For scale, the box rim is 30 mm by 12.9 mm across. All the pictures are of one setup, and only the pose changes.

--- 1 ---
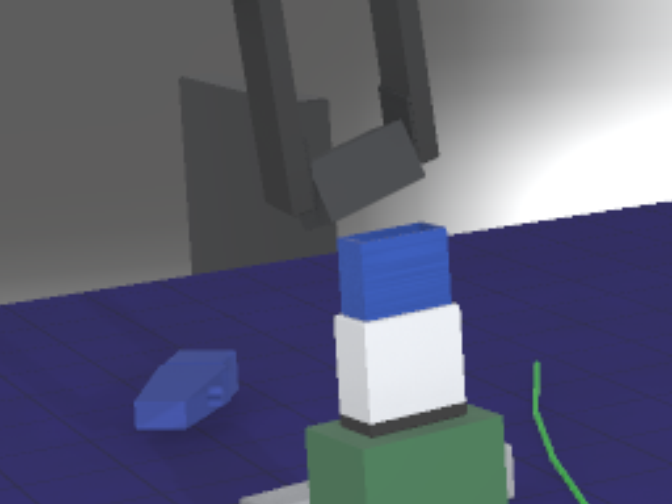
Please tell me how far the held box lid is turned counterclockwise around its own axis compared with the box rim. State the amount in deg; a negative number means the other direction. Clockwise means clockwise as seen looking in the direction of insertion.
-1

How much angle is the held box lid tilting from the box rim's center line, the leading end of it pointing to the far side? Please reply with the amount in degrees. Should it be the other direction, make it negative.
-5

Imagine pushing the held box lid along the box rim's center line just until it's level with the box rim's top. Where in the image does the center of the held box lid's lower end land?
x=367, y=226

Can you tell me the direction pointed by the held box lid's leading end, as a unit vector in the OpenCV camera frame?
[0.40, 0.91, -0.03]

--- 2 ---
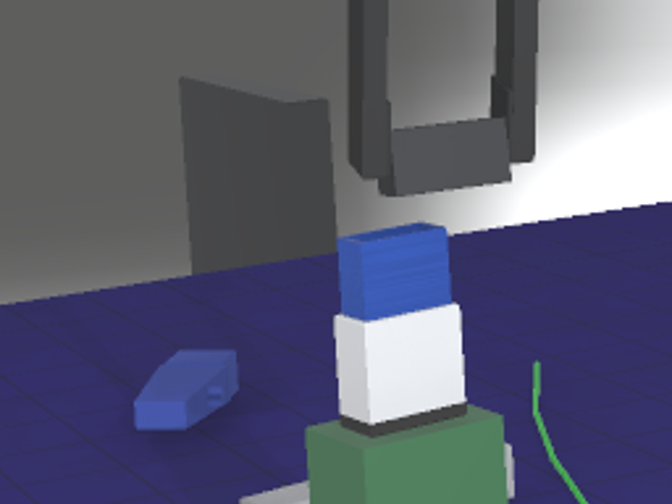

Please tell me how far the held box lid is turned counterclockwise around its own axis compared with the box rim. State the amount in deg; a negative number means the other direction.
-16

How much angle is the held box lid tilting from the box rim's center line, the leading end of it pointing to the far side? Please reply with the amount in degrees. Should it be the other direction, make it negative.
-7

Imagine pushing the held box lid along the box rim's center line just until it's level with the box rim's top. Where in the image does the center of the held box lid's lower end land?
x=448, y=230

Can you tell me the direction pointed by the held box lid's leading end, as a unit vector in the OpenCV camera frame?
[0.12, 0.99, -0.06]

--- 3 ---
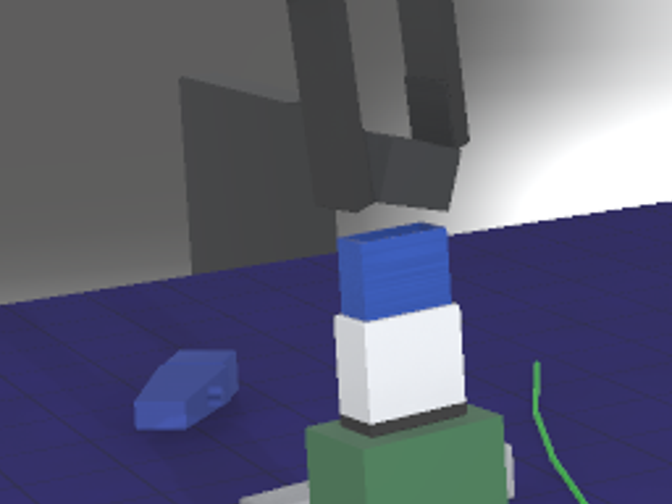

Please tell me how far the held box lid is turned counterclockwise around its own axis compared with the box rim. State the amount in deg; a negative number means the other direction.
+20

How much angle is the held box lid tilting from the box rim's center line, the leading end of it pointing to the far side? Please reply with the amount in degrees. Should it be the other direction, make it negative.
-7

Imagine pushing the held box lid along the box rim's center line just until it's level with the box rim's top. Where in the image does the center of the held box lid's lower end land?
x=392, y=230

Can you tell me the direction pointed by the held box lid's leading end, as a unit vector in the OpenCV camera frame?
[-0.21, 0.98, -0.06]

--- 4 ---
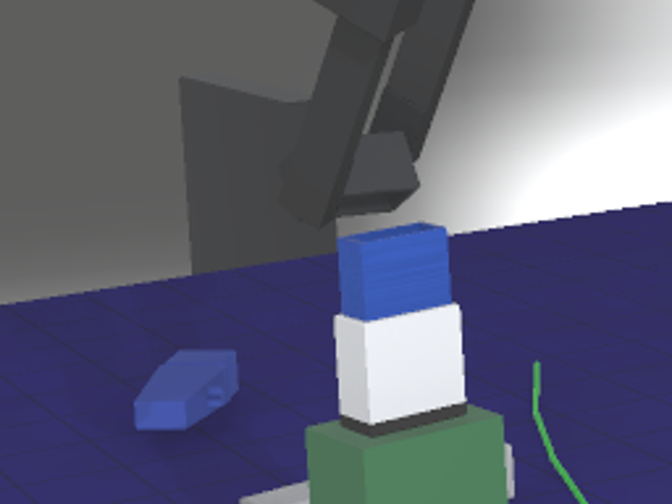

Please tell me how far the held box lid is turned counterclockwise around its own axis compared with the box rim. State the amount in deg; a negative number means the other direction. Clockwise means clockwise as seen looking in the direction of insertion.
0

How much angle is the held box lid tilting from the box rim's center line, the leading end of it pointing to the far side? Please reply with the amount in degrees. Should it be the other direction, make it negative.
-29

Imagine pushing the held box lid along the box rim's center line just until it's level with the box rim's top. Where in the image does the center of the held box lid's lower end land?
x=359, y=223

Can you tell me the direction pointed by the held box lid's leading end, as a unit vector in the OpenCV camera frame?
[0.28, 0.86, -0.42]

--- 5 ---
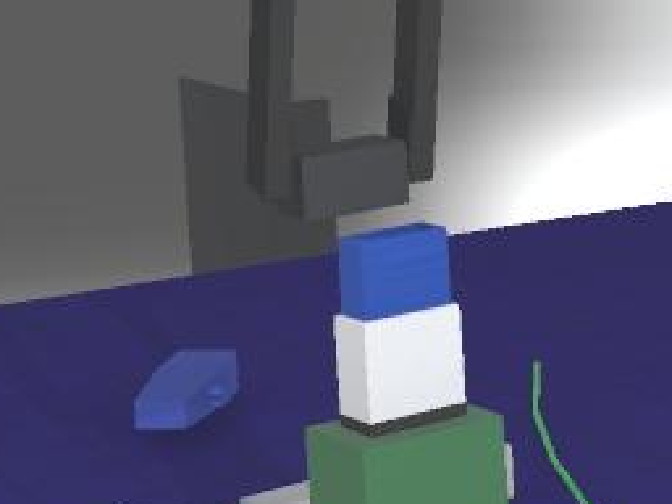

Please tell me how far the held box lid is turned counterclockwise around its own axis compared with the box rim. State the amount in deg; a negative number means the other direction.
-3

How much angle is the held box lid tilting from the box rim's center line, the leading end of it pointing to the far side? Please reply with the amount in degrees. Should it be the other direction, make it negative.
+1

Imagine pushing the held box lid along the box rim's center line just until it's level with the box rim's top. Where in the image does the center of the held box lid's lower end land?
x=345, y=231

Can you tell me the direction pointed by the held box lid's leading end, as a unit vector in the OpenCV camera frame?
[0.08, 0.99, 0.07]

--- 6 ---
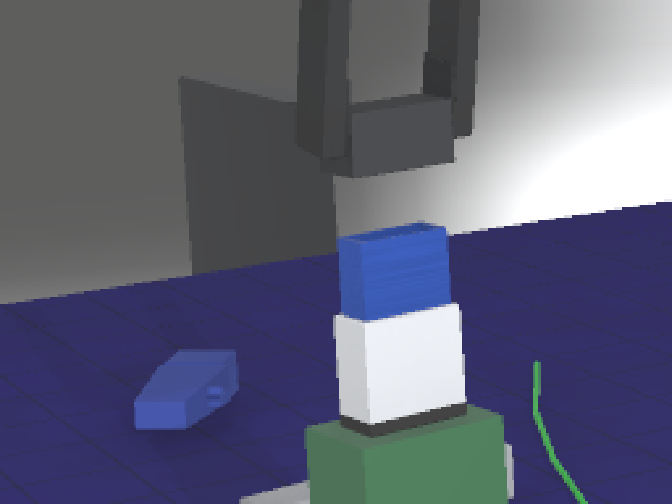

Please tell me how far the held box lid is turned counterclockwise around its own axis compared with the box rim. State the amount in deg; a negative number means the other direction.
0

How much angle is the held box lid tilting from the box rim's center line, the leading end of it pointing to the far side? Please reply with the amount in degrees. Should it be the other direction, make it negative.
0

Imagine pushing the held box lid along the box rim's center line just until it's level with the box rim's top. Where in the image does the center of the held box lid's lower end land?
x=392, y=232

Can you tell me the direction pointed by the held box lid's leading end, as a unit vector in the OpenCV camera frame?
[0.06, 1.00, 0.05]

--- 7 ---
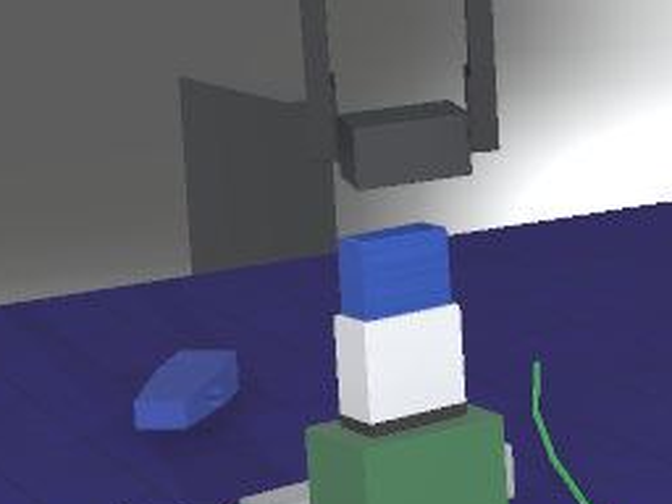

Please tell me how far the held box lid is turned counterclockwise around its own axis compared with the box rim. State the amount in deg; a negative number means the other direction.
-17

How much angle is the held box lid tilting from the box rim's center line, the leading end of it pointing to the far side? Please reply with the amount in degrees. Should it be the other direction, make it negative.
+6

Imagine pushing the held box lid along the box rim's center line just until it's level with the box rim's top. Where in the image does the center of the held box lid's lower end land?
x=409, y=228

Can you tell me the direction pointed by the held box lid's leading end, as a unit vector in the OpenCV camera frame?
[0.06, 0.98, 0.16]

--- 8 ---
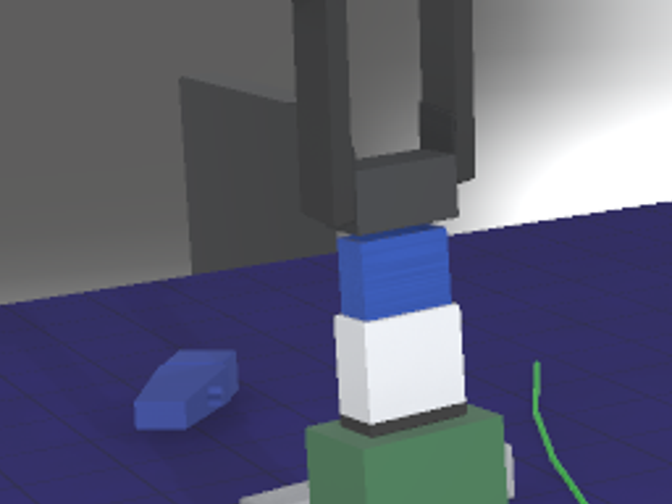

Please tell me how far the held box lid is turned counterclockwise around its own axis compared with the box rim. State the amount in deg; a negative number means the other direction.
0

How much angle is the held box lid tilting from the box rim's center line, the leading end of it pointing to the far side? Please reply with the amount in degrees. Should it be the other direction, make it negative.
0

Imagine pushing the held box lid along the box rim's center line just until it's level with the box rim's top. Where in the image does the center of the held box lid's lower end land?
x=392, y=232

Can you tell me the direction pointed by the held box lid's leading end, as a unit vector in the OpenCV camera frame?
[0.06, 1.00, 0.05]
